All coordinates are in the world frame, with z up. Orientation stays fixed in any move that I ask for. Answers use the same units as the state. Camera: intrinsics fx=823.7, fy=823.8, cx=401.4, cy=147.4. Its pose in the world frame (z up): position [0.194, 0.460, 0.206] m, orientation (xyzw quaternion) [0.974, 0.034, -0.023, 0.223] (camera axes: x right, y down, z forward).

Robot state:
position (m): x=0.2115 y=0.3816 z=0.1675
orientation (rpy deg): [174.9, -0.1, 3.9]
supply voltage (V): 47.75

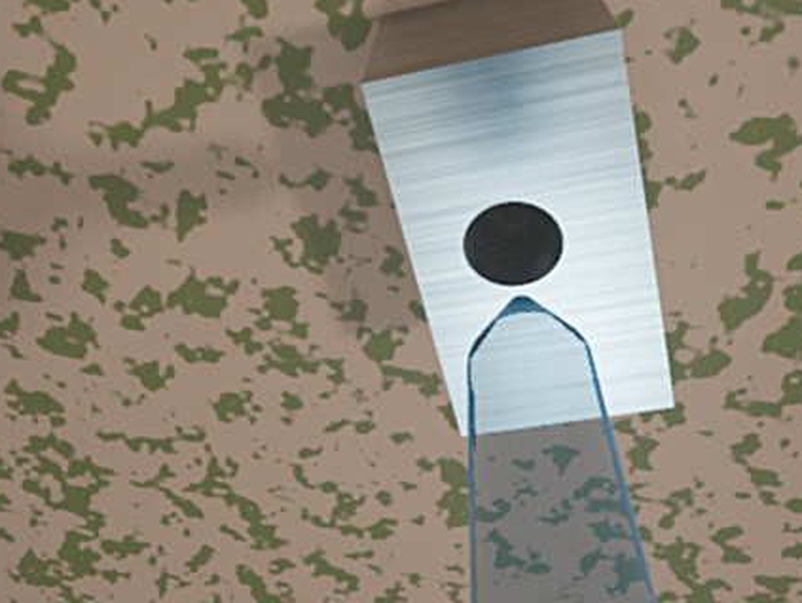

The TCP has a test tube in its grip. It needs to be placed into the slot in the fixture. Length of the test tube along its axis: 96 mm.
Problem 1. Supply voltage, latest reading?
47.75 V
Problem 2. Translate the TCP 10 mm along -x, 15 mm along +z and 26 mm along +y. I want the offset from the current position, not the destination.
x=-0.0100 y=0.0260 z=0.0150
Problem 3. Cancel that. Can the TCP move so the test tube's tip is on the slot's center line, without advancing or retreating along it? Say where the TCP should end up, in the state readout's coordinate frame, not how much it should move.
x=0.2122 y=0.3771 z=0.1675
